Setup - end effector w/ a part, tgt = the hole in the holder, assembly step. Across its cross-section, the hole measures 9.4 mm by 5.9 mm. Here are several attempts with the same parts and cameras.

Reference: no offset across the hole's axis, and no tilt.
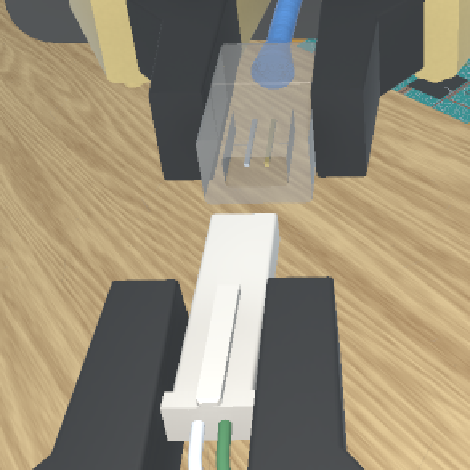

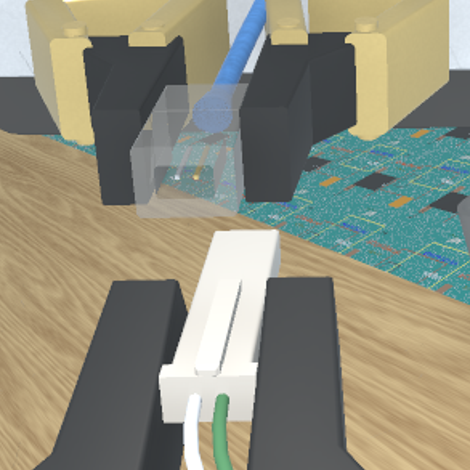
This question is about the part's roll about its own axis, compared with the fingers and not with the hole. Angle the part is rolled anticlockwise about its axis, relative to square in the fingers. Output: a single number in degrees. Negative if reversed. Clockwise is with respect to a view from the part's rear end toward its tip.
0
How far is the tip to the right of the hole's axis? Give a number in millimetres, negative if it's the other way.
11.9
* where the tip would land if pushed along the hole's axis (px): [266, 175]
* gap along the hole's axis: 19.5 mm

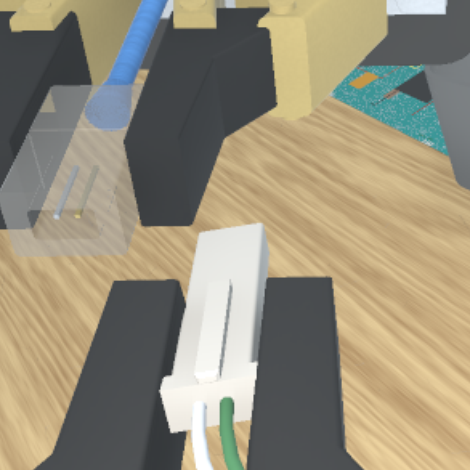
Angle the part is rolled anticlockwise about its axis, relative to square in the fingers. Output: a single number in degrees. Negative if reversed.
6
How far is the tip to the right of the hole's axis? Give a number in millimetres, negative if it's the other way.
23.3
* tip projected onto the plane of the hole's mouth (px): [237, 223]
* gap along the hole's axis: 3.6 mm

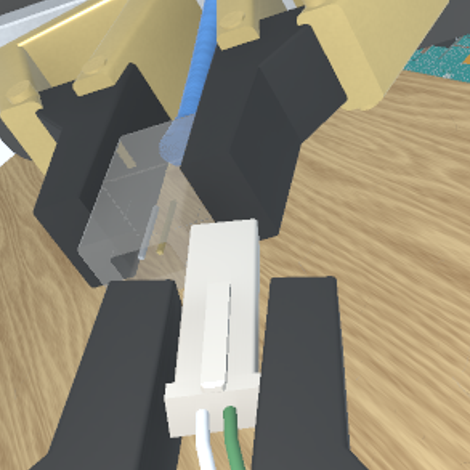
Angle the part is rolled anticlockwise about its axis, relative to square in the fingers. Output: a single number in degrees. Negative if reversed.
0
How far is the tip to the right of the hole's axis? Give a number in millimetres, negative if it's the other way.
9.5
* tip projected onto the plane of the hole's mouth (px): [226, 231]
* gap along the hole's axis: 0.9 mm

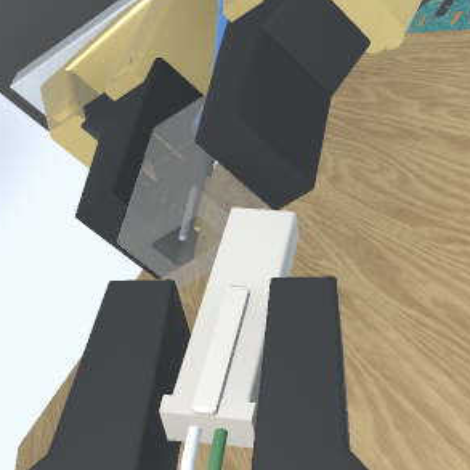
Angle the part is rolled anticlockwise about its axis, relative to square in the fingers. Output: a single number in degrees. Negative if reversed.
0
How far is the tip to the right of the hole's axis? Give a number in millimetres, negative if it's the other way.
9.9
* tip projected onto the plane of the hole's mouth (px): [267, 212]
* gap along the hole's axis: 1.5 mm

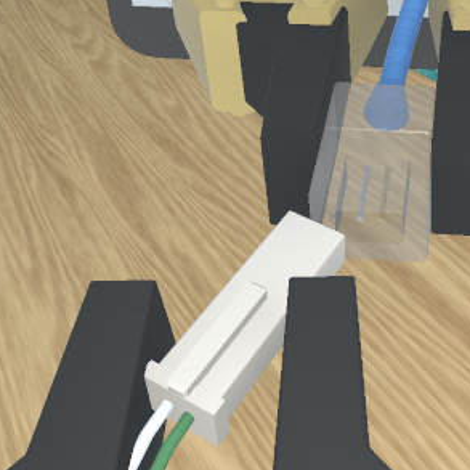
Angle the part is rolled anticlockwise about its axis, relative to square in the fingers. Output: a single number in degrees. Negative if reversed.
-2
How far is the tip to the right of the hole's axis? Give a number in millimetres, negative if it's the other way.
-6.7
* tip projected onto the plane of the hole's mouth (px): [320, 222]
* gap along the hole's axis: 2.2 mm

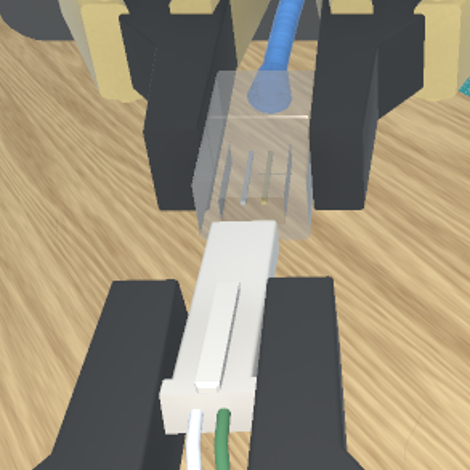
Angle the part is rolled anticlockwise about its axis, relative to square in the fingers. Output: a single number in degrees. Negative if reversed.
0
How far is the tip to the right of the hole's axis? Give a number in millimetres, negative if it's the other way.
-0.4
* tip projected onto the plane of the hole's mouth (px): [251, 201]
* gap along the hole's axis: 6.1 mm
